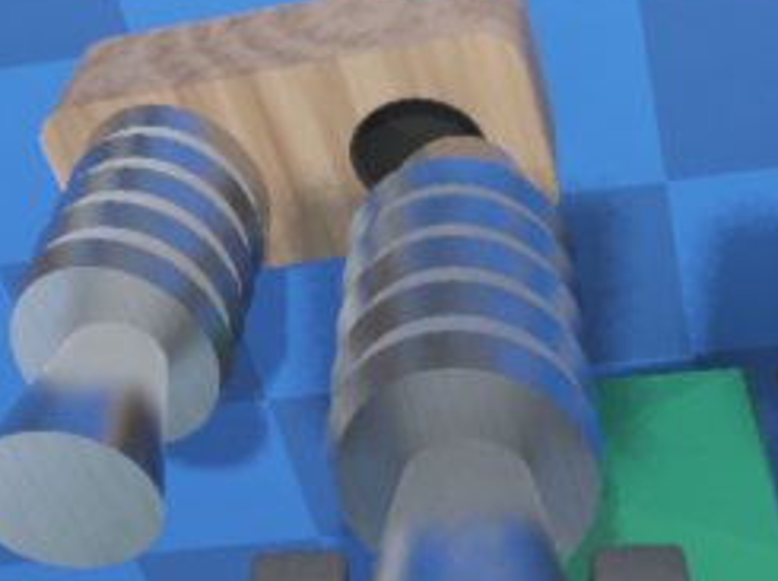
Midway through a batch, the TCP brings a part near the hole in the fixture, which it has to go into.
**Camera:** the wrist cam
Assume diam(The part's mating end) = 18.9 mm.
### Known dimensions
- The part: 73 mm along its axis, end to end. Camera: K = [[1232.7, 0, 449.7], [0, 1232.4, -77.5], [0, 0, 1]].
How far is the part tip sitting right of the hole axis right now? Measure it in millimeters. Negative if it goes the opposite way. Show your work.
Tip at [460, 187], hole at [419, 155]
Gap along the axis ≈ 13.1 mm
Pushed straight in, it lands at [464, 132]
Its miss has a component of 42.5 px right
Scale that way ≈ 6.49 px/mm
Offset = 42.5 / 6.49 = 6.5 mm
Final answer: 6.5

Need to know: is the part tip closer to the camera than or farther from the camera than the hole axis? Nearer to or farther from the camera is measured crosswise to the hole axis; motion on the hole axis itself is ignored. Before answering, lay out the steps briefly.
Tip at [460, 187], hole at [419, 155]
Gap along the axis ≈ 13.1 mm
Pushed straight in, it lands at [464, 132]
Its miss has a component of 27.3 px closer to the camera
Scale that way ≈ 5.21 px/mm
Offset = 27.3 / 5.21 = 5.2 mm
Final answer: Closer

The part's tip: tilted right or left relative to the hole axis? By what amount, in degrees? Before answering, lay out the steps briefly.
Tip at [460, 187]
50 mm back along its center line: [466, 476]
If it were straight, that would be at [441, 489]
The difference has a component of 23.2 px right
At about 9.32 px/mm, that's 23.2 / 9.32 = 2.5 mm
Its back end leans asin(2.5 / 50) = 3° that way, so its tip points left
Final answer: 3° left

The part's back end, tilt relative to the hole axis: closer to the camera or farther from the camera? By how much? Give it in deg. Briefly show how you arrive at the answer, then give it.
If it were straight, the part would be seen about 40° from end-on
It's seen about 37° from end-on
Its back end leans 40 - 37 = 3° closer to the camera, so its tip points farther from the camera
Final answer: 3° closer

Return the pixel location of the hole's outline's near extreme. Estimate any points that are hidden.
[423, 103]

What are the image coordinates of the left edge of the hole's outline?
[355, 149]

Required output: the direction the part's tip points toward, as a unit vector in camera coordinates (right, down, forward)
[-0.01, -0.42, 0.91]
